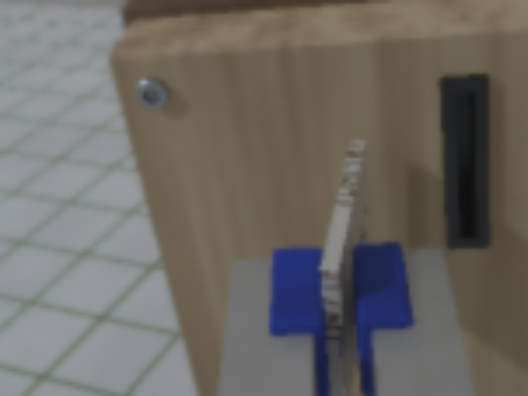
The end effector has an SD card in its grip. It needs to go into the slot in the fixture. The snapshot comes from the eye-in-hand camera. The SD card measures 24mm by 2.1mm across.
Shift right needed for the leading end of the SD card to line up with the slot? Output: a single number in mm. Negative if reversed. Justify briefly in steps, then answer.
Leading end at (360, 211), slot at (466, 169)
Gap along the axis ≈ 2.8 mm
Pushed straight in, it lands at (361, 201)
Its miss has a component of 106.6 px left
Scale that way ≈ 6.62 px/mm
Offset = 106.6 / 6.62 = 16.1 mm
Answer: +16.1

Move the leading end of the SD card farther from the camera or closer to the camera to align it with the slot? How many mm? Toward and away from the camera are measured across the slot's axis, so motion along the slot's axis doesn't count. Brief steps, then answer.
Leading end at (360, 211), slot at (466, 169)
Gap along the axis ≈ 2.8 mm
Pushed straight in, it lands at (361, 201)
Its miss has a component of 28.1 px farther from the camera
Scale that way ≈ 5.75 px/mm
Offset = 28.1 / 5.75 = 4.9 mm
Answer: Closer, 4.9 mm

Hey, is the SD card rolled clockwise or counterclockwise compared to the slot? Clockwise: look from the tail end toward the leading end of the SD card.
Clockwise

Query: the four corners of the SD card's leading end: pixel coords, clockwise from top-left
(350, 139), (365, 139), (369, 276), (356, 275)

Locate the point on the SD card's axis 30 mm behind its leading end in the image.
(336, 339)

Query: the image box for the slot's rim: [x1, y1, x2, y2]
[455, 91, 477, 238]

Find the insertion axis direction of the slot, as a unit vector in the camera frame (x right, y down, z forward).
[0.02, -0.57, 0.82]

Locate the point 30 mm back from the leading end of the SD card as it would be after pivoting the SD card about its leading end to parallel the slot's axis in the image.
(353, 340)
